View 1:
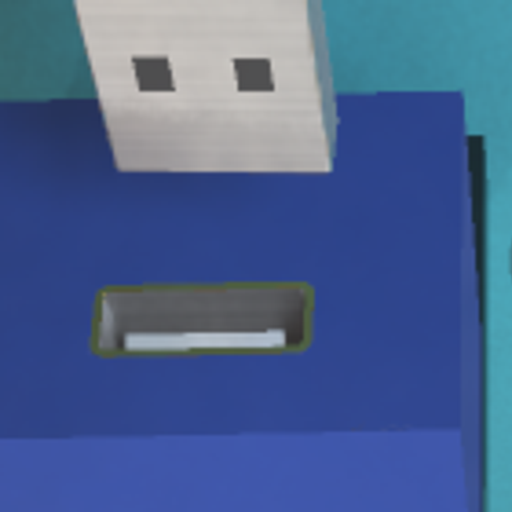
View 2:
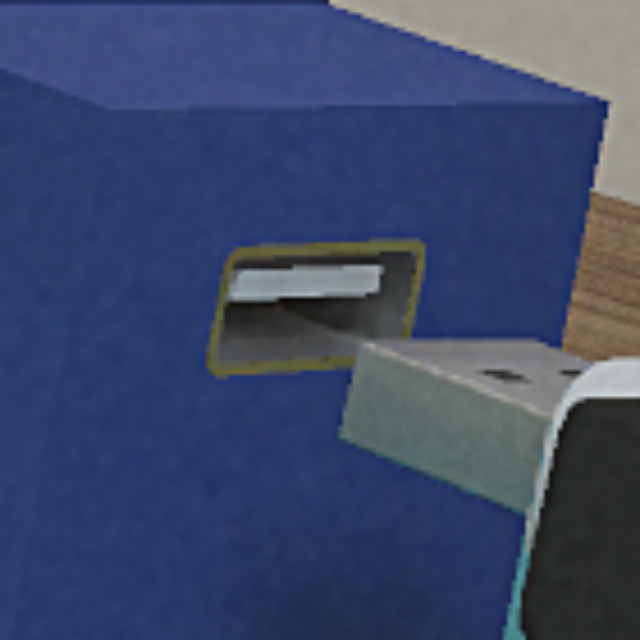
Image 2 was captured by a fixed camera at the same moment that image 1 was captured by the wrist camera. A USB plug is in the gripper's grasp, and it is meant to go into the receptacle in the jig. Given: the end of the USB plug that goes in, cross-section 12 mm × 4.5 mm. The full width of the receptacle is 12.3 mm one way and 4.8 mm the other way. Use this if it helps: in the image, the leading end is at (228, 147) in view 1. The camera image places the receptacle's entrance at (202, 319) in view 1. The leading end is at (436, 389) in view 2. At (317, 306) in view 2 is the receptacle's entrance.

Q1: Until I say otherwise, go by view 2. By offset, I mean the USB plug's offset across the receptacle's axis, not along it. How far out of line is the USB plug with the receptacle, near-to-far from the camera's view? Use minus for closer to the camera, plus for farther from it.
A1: -3.2 mm
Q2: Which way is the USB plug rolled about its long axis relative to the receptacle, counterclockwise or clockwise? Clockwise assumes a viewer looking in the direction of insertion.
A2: Clockwise
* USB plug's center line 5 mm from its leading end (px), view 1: (210, 58)
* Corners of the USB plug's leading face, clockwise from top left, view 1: (125, 117), (338, 119), (332, 176), (116, 174)
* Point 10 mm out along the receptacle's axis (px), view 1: (167, 165)
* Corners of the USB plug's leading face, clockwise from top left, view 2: (356, 338), (536, 339), (513, 438), (333, 440)
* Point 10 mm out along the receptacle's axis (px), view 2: (480, 369)
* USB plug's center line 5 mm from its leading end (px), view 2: (521, 422)
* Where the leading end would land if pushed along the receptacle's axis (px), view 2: (262, 320)
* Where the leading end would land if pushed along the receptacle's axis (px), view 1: (260, 311)
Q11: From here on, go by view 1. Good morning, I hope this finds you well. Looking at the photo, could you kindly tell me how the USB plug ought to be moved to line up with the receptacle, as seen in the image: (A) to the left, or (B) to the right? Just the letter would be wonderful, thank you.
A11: A
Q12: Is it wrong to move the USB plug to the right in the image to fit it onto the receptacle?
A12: Yes
